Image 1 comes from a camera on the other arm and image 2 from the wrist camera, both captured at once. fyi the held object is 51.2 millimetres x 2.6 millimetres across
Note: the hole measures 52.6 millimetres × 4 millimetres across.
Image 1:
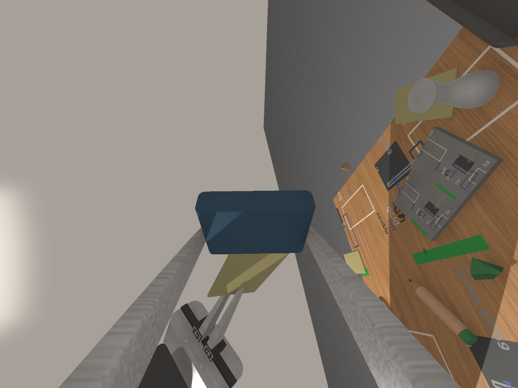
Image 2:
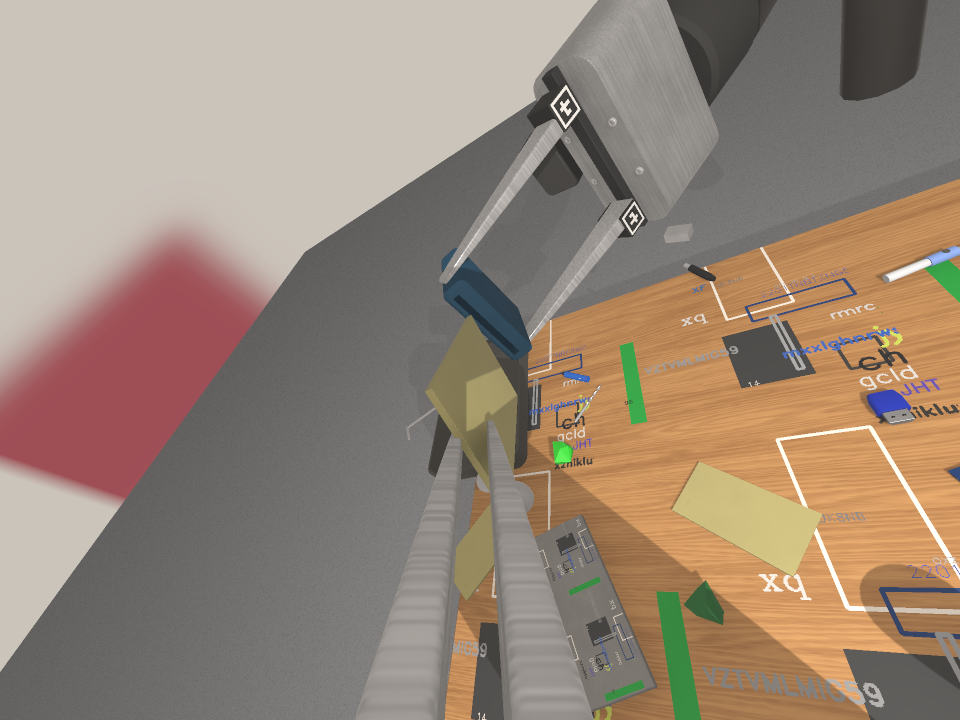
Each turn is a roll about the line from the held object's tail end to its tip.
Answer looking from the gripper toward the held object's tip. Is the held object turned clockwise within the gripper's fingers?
no
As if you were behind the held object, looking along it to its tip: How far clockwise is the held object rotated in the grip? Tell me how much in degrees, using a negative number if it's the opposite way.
-30
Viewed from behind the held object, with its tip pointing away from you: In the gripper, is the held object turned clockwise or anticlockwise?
anticlockwise
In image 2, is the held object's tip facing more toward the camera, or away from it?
away
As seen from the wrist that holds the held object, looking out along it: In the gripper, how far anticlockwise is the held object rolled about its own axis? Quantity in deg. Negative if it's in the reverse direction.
+30
